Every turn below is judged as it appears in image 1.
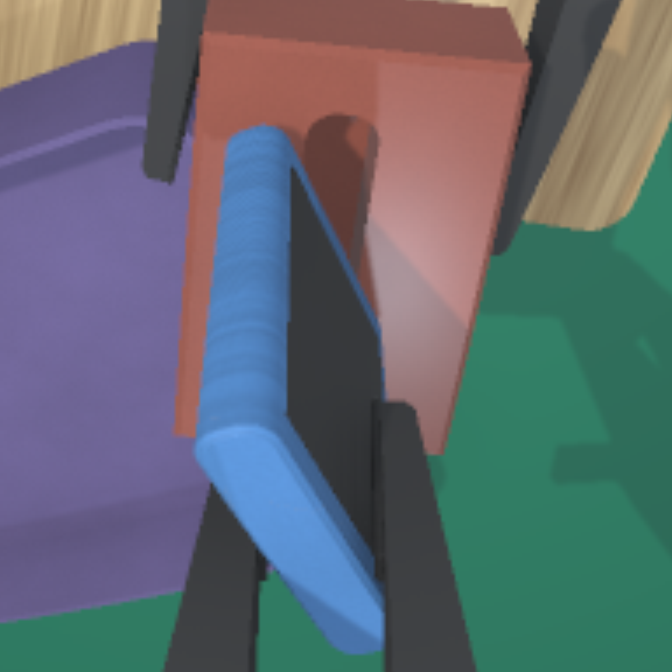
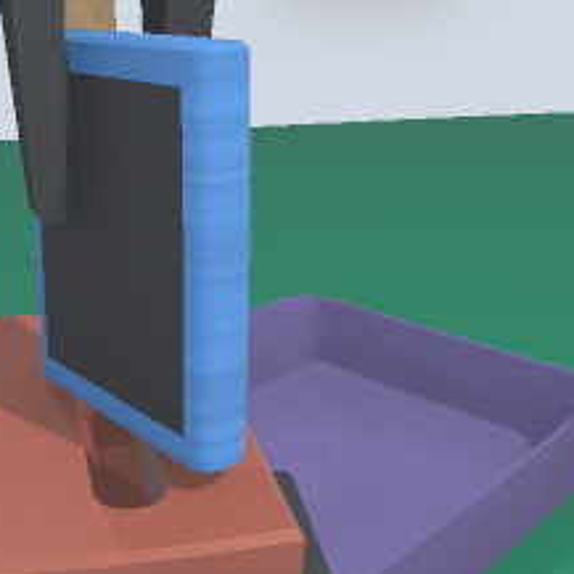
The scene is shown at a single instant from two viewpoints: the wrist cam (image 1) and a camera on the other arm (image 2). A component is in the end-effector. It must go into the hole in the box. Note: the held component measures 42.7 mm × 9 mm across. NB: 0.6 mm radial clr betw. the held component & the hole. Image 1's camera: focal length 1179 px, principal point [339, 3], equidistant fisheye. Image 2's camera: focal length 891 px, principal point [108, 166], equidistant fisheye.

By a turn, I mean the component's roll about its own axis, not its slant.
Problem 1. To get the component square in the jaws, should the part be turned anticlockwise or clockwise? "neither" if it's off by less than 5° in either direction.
Clockwise
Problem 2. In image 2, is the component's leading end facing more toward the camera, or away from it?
Away
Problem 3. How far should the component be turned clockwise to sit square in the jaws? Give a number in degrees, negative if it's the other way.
22
